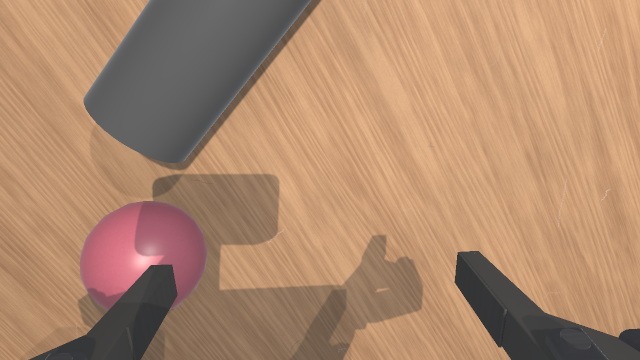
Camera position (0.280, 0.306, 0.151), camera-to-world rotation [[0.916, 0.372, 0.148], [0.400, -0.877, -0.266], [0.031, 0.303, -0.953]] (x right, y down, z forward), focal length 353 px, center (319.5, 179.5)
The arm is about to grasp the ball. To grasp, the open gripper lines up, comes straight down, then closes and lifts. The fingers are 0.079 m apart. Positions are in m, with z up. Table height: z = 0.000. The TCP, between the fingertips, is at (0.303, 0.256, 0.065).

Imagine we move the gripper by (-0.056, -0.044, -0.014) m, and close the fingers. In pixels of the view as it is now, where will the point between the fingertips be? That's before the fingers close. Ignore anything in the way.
(106, 301)

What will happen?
The fingers miss it, and close on air.

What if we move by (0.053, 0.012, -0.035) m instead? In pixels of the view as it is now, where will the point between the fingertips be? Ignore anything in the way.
(452, 245)

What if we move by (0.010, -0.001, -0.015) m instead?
(342, 258)

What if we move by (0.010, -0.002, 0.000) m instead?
(345, 292)

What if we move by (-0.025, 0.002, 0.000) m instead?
(234, 237)

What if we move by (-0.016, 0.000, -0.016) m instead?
(268, 229)

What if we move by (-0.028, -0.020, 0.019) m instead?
(175, 346)
